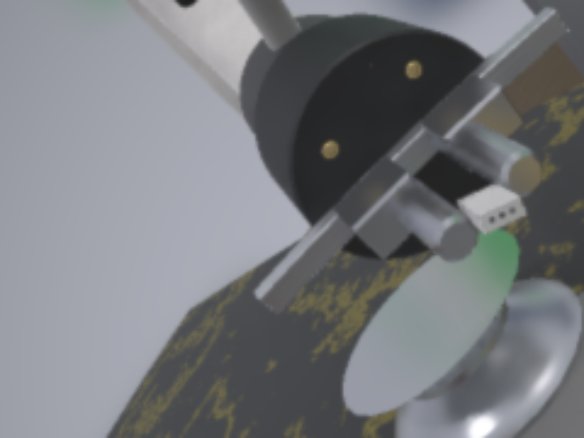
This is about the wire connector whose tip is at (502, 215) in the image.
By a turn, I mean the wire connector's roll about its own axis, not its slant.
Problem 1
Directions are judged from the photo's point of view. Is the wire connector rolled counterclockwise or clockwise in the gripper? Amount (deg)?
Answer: clockwise, 19 deg

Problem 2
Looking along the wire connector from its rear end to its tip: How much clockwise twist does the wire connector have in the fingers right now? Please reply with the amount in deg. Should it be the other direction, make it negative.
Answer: -19

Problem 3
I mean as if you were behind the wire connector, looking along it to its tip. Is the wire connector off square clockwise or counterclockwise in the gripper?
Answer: counterclockwise
